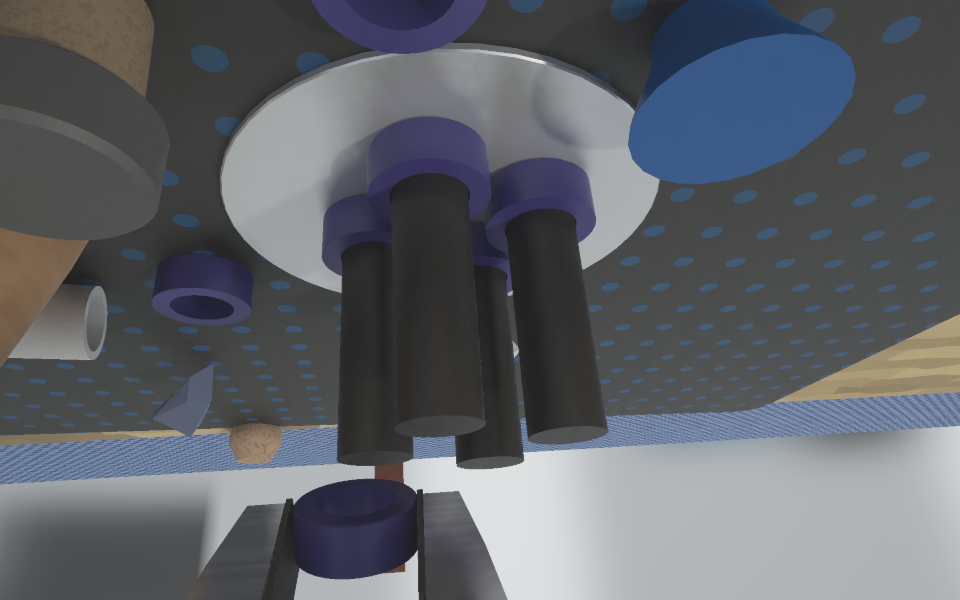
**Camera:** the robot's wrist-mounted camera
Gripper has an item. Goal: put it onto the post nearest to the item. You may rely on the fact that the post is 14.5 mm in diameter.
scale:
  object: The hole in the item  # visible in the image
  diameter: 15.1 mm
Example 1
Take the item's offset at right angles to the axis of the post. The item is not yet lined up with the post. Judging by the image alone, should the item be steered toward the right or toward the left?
Toward the right

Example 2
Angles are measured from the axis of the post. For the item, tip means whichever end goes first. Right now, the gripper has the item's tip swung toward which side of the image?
Left

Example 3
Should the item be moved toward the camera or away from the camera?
toward the camera

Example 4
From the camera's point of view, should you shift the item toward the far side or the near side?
The near side

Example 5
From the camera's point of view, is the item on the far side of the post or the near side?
The far side

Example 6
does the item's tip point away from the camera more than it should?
no

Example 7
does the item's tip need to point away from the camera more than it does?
yes

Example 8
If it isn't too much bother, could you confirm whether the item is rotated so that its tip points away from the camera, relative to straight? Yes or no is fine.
No
